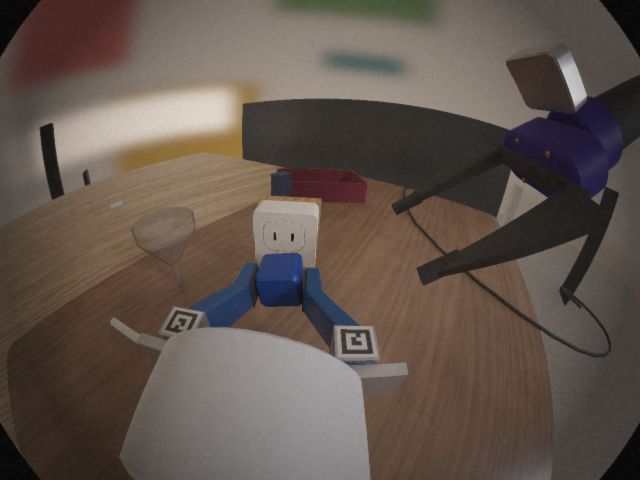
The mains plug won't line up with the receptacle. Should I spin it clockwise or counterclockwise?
Spin it 8° clockwise.

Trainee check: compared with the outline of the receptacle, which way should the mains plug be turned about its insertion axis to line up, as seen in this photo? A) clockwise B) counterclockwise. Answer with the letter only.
A

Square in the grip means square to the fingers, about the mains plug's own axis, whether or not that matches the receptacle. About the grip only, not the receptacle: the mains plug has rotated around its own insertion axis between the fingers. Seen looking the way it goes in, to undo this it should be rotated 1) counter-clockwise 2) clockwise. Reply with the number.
2

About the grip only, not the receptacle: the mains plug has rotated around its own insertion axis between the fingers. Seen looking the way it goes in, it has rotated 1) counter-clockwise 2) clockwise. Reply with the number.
1

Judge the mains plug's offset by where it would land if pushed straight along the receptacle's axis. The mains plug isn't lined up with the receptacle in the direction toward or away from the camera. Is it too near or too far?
Too far

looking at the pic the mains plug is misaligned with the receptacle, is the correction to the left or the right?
to the left

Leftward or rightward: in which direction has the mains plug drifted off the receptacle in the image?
Rightward

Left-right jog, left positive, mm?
5.4 mm
